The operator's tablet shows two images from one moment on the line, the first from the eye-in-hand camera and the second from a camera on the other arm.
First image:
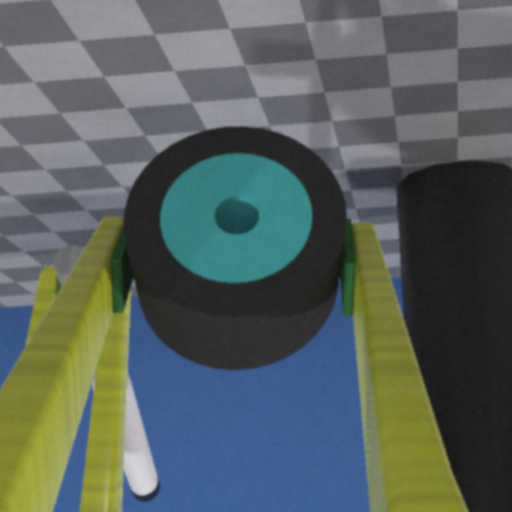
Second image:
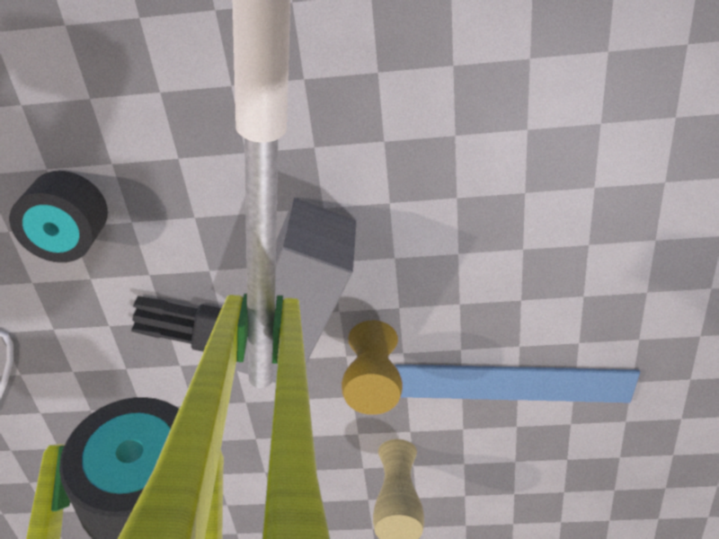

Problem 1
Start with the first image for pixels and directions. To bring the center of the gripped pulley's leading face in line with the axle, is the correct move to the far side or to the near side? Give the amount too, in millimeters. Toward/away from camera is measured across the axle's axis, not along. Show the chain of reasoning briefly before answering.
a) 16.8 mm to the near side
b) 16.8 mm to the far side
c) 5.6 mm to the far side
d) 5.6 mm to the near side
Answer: The first image: leading end at (239, 278), axle at (70, 260)
The second image: leading end at (129, 451), axle at (261, 378)
Let g be the gap along the axis, d the offset away from the first image's camera, and s the offset to the right in the first image
s ≈ 25.4 mm
In the first image it looks -10.8 mm out along the axis: 0.45 g + 0.88 d - 0.14 s = -10.8
In the second image it looks 15.8 mm out along the axis: 0.62 g - 0.73 d - 0.27 s = 15.8
Solving: g = 16.8 mm, d = -16.8 mm
So: b
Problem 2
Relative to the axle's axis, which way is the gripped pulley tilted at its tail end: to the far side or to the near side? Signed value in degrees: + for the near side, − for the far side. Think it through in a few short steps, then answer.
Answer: Leading end at (239, 278)
10 mm back along its center line: (238, 246)
If it were straight, that would be at (240, 249)
The difference has a component of 3.5 px to the far side
At about 6.25 px/mm, that's 3.5 / 6.25 = 0.6 mm
Its tail end leans asin(0.6 / 10) = 3° that way, so its leading end points to the near side
So: -3
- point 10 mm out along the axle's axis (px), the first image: (61, 233)
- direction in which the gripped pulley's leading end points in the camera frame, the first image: [-0.12, 0.57, 0.81]
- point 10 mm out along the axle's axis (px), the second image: (261, 405)
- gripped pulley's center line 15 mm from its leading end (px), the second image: (139, 483)
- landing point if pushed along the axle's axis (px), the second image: (119, 407)
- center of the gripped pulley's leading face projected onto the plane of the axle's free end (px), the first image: (239, 318)
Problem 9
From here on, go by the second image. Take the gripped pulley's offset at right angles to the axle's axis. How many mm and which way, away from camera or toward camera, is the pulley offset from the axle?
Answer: 2.4 mm toward the camera.
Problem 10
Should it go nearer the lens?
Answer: No
